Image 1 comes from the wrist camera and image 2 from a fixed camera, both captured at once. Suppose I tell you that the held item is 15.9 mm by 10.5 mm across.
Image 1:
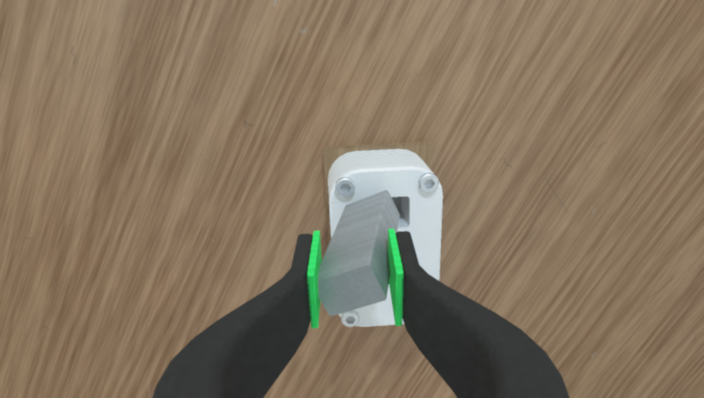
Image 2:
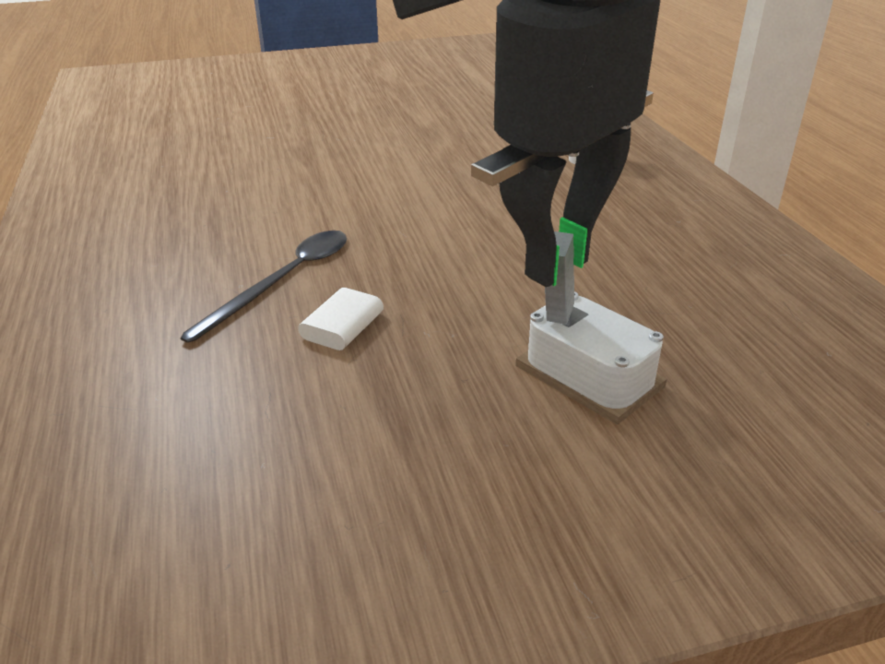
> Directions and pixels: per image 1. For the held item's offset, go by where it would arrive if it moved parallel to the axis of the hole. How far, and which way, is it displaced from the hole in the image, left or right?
3.9 mm left
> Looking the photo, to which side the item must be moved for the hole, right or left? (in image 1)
Right
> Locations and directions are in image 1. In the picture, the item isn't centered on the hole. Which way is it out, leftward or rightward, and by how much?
Leftward, 3.9 mm
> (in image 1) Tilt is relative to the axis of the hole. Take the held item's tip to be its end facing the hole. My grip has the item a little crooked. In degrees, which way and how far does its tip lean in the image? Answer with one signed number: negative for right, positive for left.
-14°
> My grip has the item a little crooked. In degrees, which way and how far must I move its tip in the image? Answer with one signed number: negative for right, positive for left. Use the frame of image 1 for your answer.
14°
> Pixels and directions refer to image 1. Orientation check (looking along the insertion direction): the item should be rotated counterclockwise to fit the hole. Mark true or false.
False
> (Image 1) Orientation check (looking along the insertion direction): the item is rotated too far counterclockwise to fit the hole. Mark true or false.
True
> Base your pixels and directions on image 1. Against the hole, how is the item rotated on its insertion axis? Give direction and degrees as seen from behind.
Anticlockwise 24°
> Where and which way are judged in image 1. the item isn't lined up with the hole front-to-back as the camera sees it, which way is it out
forward, toward the camera
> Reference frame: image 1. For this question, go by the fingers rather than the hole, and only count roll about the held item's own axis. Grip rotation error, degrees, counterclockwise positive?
+25°
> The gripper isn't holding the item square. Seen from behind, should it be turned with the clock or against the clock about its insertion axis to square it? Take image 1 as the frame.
It should be turned with the clock.
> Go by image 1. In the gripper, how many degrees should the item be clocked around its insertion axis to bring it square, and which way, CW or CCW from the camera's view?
25° CW
